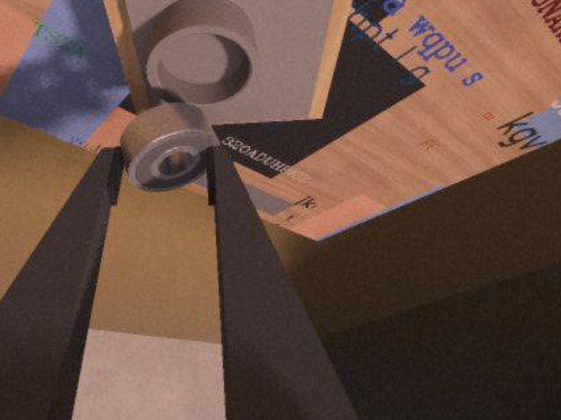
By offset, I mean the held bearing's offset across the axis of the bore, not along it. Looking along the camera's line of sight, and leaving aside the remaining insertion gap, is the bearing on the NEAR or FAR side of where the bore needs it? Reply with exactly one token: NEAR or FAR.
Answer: FAR
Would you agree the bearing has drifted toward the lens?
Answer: No
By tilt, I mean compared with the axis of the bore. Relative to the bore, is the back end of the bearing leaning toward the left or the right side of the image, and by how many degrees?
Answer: Toward the right side, 20 degrees
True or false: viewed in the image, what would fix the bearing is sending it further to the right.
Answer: True
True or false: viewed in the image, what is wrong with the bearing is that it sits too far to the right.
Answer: False
